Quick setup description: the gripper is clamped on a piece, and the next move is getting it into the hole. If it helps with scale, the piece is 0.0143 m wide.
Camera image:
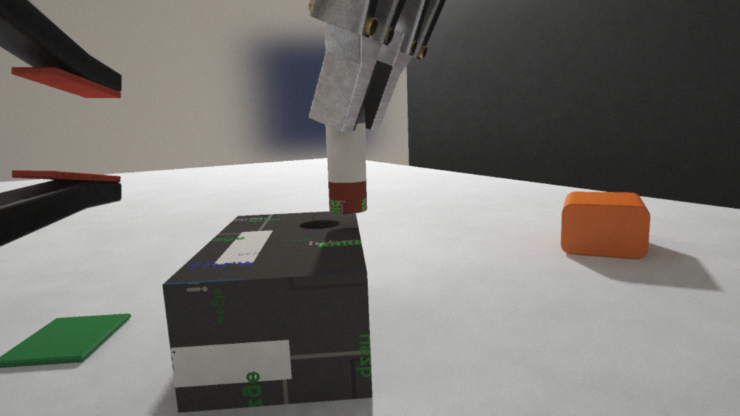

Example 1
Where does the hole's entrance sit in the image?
(319, 224)

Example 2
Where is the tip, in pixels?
(348, 210)

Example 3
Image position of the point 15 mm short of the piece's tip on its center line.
(347, 170)

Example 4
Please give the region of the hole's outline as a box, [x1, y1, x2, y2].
[299, 220, 339, 228]

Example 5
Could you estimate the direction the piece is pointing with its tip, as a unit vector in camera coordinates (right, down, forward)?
[0.02, 0.98, 0.18]

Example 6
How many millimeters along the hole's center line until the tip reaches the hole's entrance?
5.6 mm

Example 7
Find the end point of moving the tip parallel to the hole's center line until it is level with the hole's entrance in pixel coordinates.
(349, 225)

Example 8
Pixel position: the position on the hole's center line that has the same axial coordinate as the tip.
(318, 209)

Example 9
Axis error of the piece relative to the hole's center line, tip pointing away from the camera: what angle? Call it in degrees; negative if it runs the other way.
0

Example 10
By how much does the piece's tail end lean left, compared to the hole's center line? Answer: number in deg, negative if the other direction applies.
-1

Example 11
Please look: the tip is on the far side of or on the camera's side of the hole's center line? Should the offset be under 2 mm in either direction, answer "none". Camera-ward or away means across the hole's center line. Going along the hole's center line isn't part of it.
camera's side

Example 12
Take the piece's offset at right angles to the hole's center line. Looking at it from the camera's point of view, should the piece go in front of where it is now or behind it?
behind

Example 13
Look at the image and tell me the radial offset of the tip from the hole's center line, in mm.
12.2
